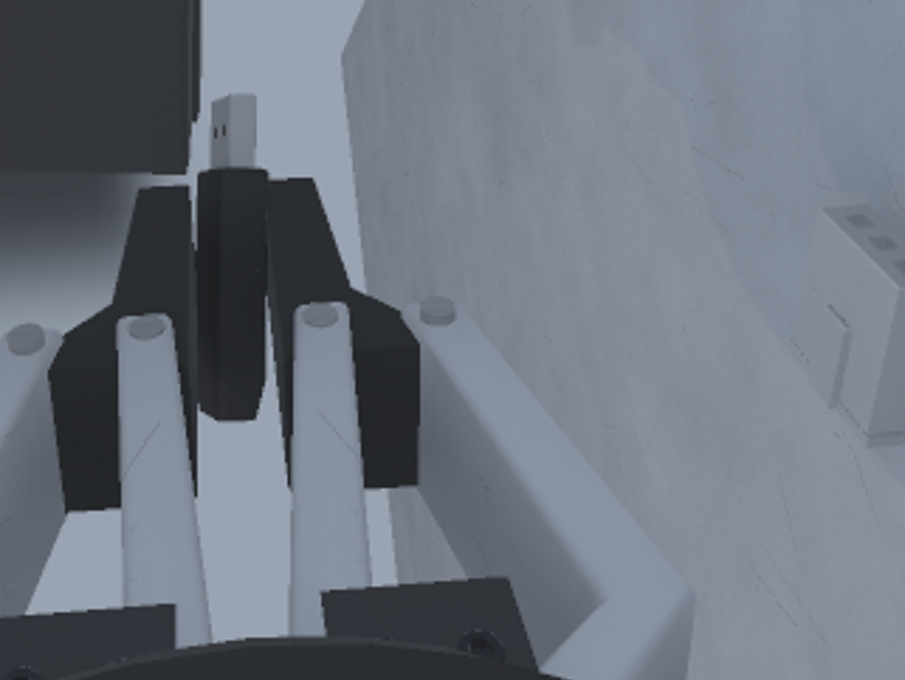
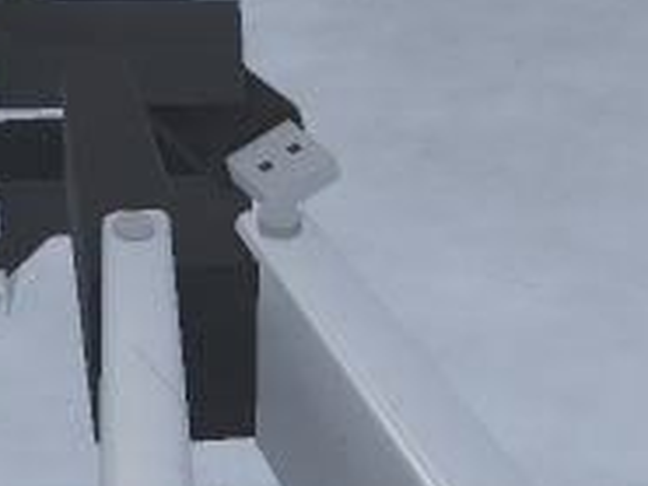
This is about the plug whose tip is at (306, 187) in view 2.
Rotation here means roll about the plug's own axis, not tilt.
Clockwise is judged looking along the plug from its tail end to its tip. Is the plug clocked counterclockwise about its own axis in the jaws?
no

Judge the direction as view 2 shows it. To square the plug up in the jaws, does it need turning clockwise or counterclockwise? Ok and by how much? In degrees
clockwise, 17 degrees

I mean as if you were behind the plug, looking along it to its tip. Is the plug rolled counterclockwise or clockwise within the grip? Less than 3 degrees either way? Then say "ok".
clockwise

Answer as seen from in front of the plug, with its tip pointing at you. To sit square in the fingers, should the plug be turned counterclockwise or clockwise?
clockwise
